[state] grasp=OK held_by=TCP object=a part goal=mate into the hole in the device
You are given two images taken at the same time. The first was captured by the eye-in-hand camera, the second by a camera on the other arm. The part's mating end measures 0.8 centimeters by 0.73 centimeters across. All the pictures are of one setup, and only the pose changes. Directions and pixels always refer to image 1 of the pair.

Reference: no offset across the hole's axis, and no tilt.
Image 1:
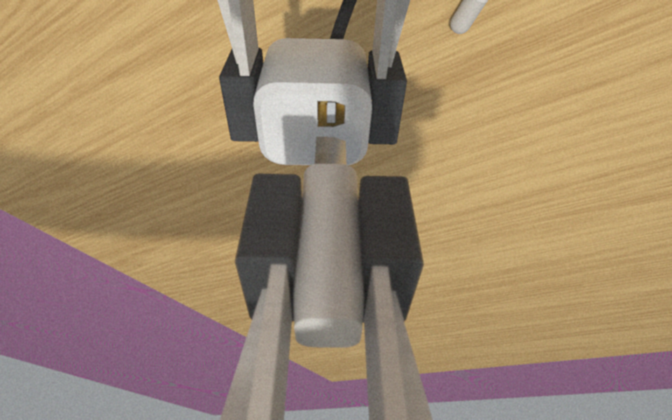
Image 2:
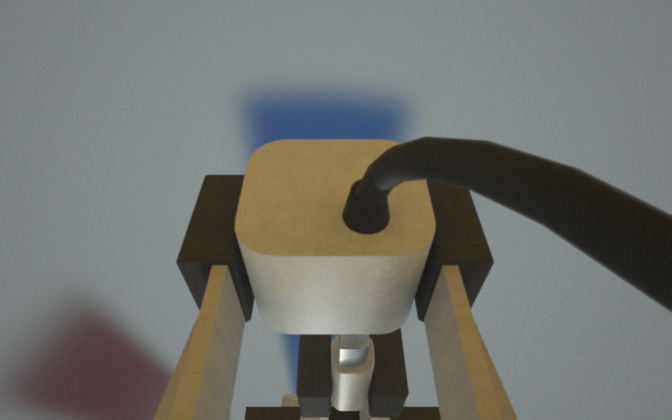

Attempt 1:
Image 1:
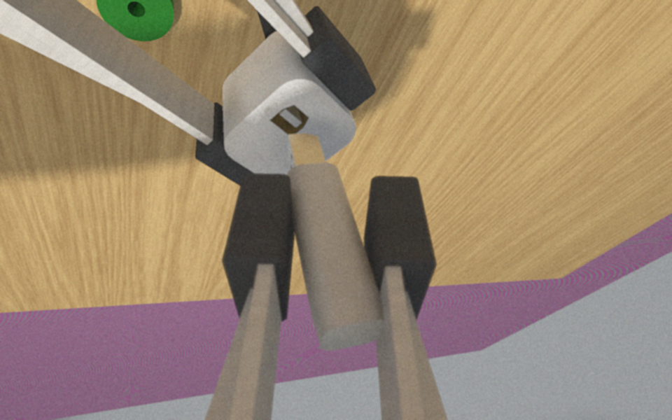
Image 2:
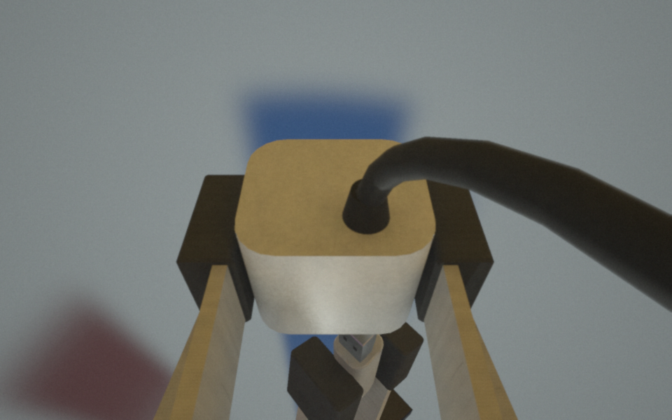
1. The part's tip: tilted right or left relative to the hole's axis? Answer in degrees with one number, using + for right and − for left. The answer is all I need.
-1
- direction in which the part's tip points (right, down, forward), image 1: [-0.22, -0.76, 0.62]
